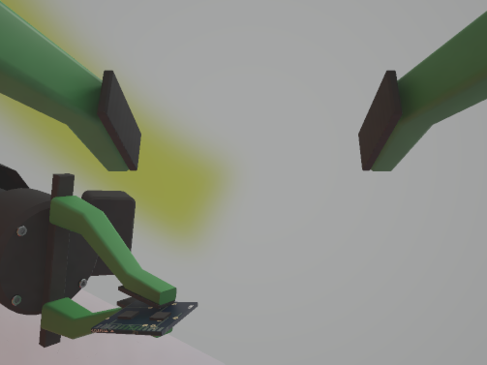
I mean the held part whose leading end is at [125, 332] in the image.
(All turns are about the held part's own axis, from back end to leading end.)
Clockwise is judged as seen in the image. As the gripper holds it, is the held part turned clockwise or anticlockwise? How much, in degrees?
12 degrees anticlockwise

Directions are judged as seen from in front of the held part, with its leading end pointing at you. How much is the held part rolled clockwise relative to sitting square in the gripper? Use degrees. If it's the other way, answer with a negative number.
-12

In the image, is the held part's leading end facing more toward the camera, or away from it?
Toward
